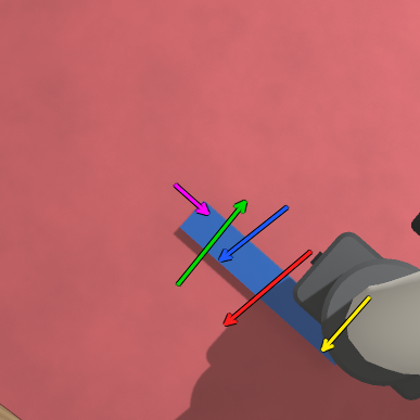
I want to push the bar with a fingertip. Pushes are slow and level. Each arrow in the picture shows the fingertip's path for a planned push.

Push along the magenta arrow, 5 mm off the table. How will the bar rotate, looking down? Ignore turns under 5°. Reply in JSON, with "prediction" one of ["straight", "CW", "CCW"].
{"prediction": "straight"}
